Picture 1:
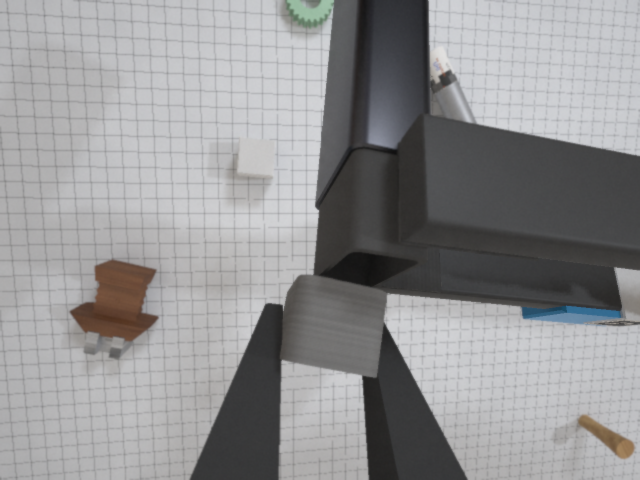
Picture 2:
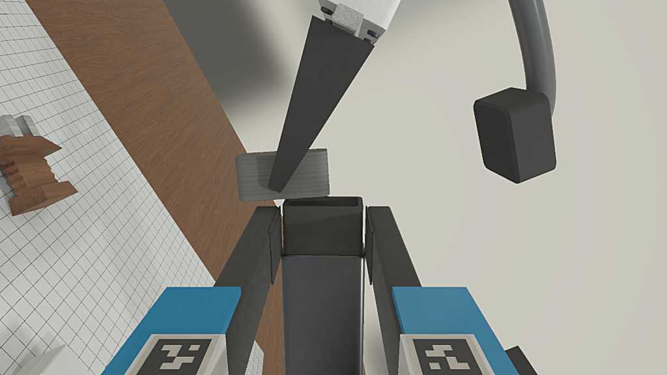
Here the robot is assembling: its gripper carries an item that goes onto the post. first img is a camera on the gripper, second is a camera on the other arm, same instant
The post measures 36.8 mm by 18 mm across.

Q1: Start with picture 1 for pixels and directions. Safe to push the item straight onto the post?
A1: No. Tilt the item's tail end 6 degrees right, pivoting on its leading end. Turn it 4 degrees clockwise, as seen from its tail end. Move the item 8.0 mm right and 16.4 mm closer to the camera. Then guide it straight on.
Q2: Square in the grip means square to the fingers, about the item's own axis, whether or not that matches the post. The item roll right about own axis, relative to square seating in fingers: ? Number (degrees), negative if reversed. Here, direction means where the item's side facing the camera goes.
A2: -4
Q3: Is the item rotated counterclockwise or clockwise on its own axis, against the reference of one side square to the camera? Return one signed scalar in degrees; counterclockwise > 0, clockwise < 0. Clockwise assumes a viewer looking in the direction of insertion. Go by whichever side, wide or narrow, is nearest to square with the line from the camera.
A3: -10
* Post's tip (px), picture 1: (361, 273)
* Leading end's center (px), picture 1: (330, 292)
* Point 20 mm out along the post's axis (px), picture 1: (357, 356)
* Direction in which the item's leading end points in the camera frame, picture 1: [0.18, -0.94, 0.28]
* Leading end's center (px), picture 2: (285, 194)
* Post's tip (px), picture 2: (323, 201)
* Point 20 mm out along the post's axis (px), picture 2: (323, 159)
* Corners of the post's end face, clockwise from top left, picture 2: (286, 195), (362, 196), (363, 207), (281, 206)
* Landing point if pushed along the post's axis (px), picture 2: (285, 199)
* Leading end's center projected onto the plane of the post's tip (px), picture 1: (330, 285)
